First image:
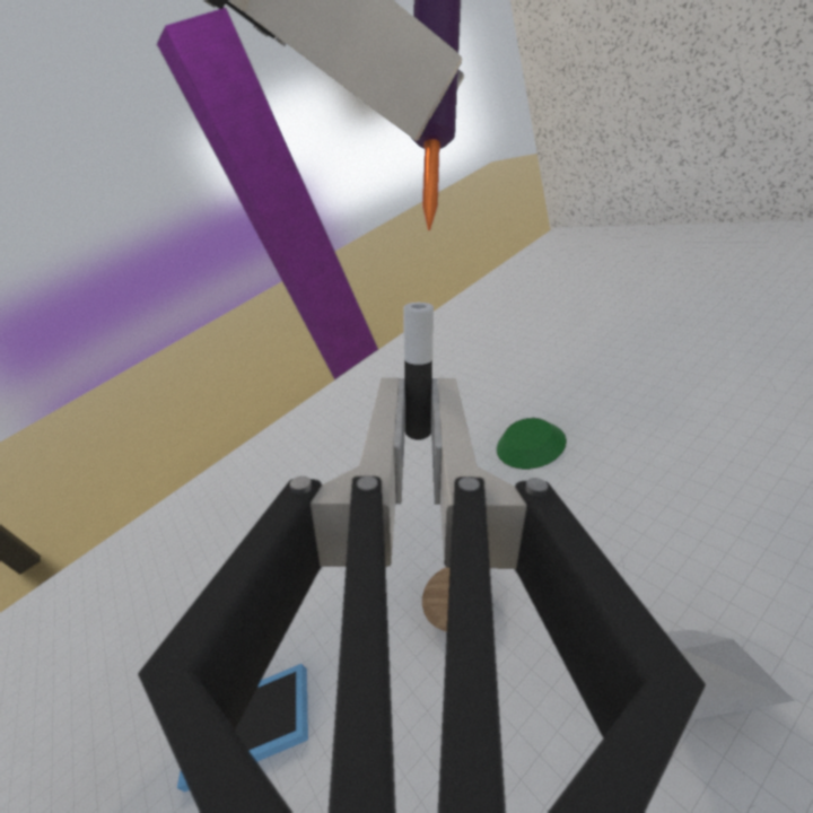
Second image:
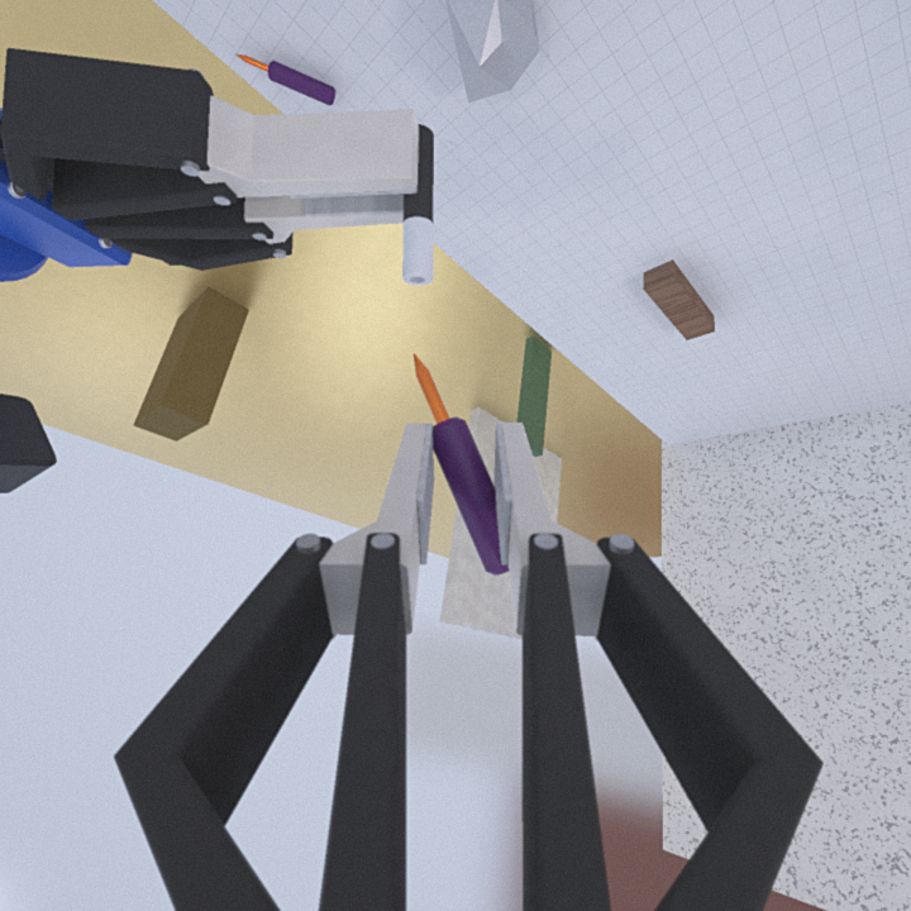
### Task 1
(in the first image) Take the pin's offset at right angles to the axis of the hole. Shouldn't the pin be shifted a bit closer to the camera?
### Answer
No

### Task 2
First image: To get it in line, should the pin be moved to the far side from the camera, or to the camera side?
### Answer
To the far side from the camera, 1.5 mm.

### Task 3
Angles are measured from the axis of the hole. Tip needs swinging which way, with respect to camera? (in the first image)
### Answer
Away from the camera.

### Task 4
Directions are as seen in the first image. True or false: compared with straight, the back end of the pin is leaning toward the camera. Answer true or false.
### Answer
false

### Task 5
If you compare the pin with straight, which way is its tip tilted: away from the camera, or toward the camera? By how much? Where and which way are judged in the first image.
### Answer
Toward the camera, 23.6 degrees

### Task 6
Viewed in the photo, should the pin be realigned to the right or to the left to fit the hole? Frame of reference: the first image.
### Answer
Left

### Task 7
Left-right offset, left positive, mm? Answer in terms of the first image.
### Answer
-2.9 mm

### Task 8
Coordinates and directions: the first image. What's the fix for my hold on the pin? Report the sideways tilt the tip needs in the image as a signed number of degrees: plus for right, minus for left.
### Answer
1.6°

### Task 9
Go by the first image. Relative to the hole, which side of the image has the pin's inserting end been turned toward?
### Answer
Left
